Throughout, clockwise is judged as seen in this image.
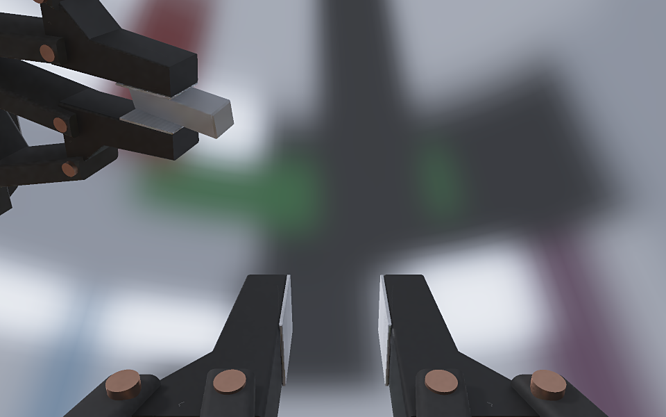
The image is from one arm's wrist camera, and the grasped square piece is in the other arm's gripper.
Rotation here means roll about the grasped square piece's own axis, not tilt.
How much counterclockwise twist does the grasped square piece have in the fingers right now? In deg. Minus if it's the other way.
13
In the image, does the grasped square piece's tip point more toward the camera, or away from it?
toward
